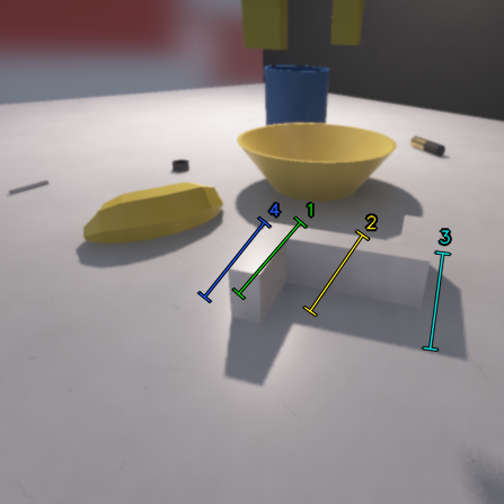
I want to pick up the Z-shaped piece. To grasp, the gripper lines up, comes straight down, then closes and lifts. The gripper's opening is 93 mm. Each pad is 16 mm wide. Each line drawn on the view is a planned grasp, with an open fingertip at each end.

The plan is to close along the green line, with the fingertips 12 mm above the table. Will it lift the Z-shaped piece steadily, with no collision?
No.
